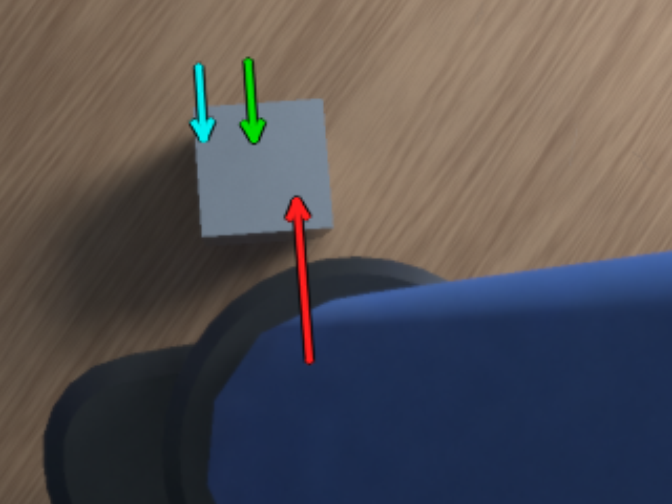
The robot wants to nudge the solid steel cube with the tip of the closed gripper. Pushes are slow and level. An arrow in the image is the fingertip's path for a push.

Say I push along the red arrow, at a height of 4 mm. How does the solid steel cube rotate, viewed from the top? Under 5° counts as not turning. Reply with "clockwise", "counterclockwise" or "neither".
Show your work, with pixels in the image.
The push goes from [309, 360] to [296, 200].
In the image, it goes mostly up.
The center of mass is at [260, 176]. Projected to the push's height, it's at [259, 182].
The push's line passes right of the center of mass.
Pushing up, right of the center of mass, turns it counterclockwise.
Answer: counterclockwise
